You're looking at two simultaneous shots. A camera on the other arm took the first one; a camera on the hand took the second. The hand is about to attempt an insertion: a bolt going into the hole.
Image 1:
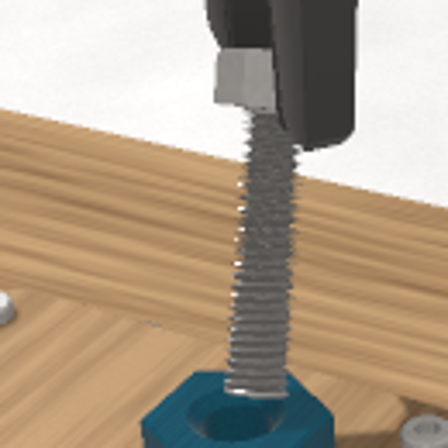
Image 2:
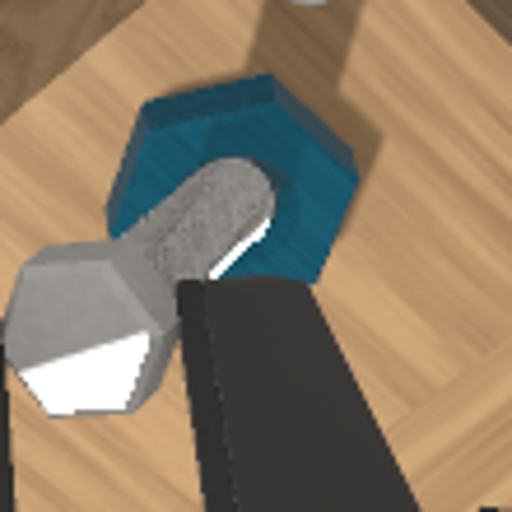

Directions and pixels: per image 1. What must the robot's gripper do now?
Swing the bolt's tail end 10 degrees to the left and 27 degrees toward the viewer, pivoting on its tip. Shift the bolt 1.9 mm to the left and 0.6 mm toward the viewer. Then push it straight in.

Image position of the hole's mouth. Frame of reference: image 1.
(236, 413)

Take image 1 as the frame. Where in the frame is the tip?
(255, 394)

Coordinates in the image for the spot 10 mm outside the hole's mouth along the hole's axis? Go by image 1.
(226, 317)

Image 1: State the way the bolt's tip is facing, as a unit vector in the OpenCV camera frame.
[-0.09, 0.97, 0.21]

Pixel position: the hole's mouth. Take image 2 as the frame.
(234, 212)

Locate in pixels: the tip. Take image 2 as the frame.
(233, 199)

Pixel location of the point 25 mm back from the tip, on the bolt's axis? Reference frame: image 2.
(103, 317)

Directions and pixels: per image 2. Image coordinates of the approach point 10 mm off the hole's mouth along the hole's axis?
(249, 297)

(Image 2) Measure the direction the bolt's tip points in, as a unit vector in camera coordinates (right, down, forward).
[0.33, -0.37, 0.87]

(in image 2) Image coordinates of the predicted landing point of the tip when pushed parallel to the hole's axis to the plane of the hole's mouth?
(231, 187)

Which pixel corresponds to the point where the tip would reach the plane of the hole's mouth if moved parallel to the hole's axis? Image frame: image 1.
(256, 407)
